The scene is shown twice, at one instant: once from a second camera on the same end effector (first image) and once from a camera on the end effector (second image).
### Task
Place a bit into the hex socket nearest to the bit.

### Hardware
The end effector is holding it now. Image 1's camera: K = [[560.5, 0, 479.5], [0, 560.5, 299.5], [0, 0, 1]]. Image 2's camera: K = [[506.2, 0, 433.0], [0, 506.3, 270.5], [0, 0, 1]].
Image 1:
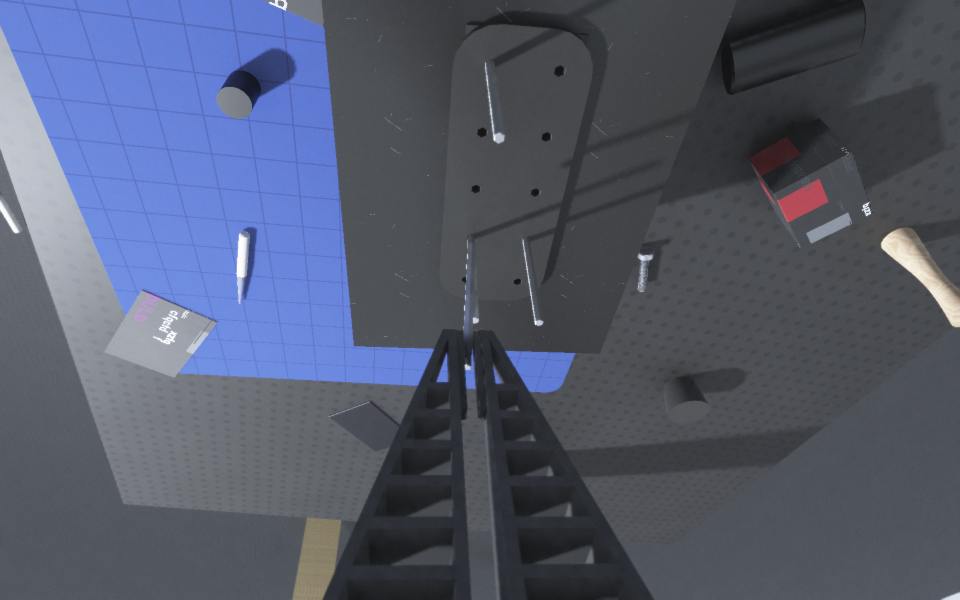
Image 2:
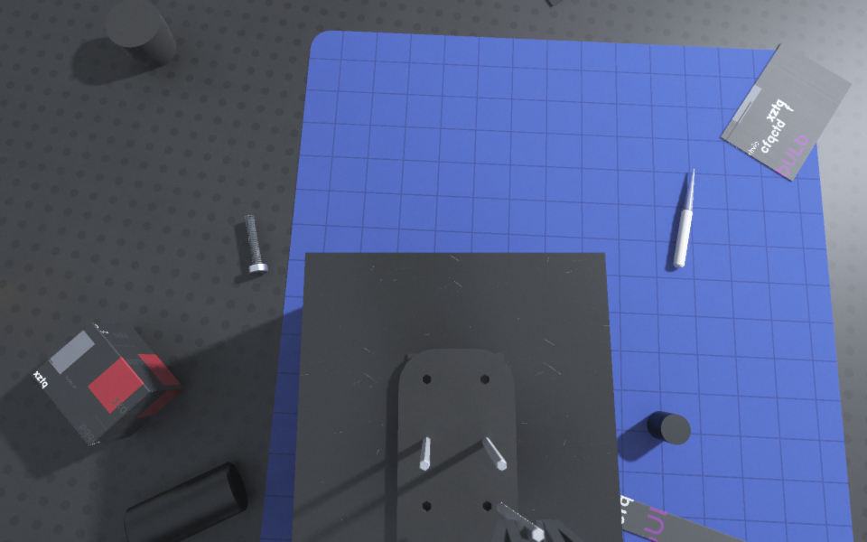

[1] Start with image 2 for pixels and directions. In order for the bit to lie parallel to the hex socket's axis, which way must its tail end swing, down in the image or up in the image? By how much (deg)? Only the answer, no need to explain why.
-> 8 degrees down
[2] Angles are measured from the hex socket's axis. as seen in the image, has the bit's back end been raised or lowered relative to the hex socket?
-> it's been raised.
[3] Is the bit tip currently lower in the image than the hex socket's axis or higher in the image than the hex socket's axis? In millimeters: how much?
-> 6.5 mm higher
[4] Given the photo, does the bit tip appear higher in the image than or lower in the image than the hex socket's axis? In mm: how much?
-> 6.5 mm higher
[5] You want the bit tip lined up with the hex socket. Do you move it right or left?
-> Left
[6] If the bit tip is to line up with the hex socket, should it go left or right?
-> Left
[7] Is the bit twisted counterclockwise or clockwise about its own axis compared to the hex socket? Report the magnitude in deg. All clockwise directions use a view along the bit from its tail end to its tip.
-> Can't tell exactly from this view: probably between 21 degrees clockwise and 7 degrees counterclockwise. A closer look or another angle would help.
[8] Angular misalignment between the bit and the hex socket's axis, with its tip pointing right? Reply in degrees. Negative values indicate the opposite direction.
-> -3
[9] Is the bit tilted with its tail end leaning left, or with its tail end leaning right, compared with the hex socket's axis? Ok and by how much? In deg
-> 3 degrees right
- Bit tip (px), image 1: (471, 245)
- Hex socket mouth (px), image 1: (476, 189)
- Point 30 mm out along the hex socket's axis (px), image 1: (479, 238)
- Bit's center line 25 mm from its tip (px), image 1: (469, 300)
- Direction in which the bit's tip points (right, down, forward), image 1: [0.02, -0.80, 0.61]
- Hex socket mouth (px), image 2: (487, 506)
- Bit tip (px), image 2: (500, 507)
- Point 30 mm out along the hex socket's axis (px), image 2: (496, 532)
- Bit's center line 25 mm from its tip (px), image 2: (515, 518)
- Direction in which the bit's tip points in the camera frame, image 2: [-0.05, 0.31, 0.95]
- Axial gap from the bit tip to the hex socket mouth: 26.1 mm
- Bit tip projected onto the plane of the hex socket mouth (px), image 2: (491, 488)
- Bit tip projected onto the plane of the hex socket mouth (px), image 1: (469, 202)
